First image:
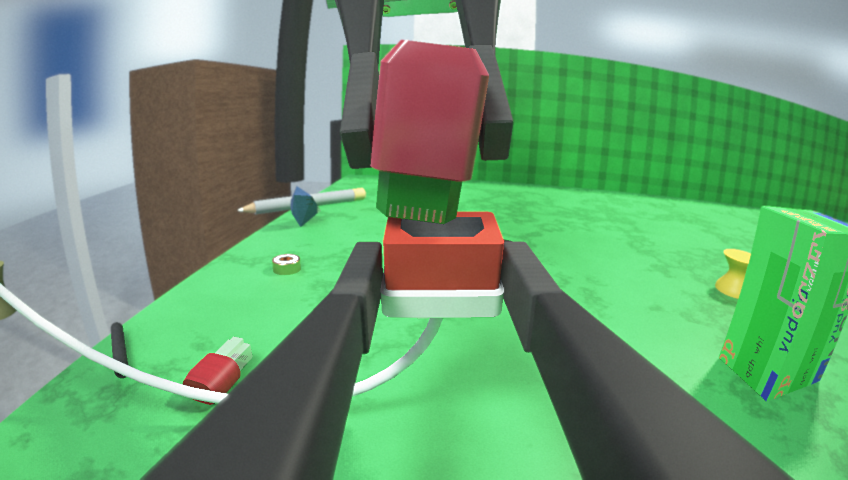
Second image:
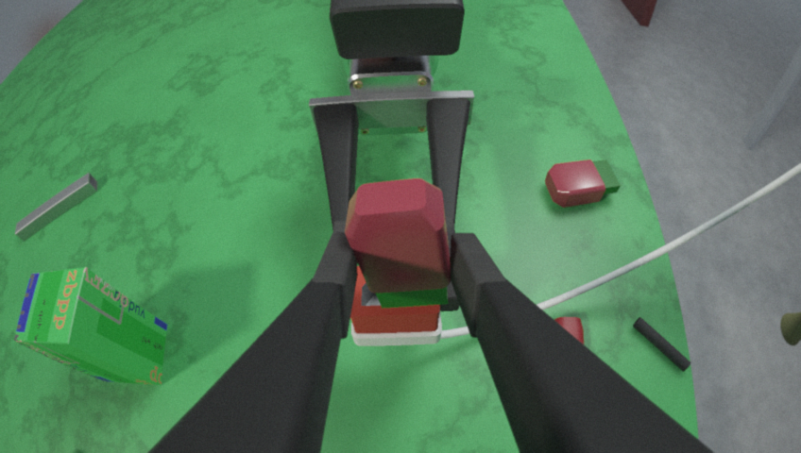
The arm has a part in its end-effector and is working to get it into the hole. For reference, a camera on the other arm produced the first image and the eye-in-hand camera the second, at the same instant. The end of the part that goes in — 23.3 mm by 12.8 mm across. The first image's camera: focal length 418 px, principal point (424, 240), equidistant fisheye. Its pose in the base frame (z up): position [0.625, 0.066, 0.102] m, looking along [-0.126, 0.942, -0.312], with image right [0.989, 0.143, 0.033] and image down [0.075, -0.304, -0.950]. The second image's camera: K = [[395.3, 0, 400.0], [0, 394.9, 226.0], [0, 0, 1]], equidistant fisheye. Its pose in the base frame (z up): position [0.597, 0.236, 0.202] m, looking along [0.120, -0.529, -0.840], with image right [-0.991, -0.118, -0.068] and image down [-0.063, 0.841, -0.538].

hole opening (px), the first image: (442, 226)
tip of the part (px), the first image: (416, 211)
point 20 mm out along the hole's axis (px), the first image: (443, 158)
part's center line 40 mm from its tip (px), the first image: (434, 72)
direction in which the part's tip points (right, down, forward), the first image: [-0.13, 0.88, 0.45]
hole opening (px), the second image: (394, 289)
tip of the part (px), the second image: (414, 291)
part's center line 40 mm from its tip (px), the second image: (395, 215)
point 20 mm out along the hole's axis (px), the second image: (390, 256)
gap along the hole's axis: 3 mm
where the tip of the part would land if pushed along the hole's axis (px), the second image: (414, 295)
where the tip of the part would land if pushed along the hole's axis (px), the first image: (416, 221)
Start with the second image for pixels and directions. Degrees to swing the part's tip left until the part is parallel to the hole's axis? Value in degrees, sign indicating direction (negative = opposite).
7
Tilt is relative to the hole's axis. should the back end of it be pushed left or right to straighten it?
right
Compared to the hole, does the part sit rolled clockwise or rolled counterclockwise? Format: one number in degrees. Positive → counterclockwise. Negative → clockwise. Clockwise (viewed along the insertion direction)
-2
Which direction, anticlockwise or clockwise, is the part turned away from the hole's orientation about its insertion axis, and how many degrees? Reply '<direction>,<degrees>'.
clockwise,2
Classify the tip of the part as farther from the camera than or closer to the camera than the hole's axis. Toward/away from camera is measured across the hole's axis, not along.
closer
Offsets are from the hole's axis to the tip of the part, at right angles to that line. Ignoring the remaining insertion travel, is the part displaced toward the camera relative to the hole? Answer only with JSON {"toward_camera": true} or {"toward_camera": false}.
{"toward_camera": true}
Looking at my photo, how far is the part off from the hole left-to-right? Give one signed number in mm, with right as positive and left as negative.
+7 mm
